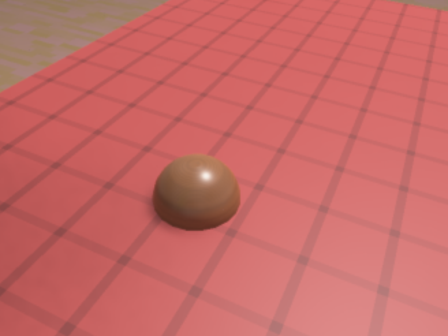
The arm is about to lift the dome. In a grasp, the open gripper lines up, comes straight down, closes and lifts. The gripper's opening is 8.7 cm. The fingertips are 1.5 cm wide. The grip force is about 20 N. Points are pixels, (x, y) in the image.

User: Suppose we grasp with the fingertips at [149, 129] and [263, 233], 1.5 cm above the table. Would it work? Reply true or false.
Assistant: false
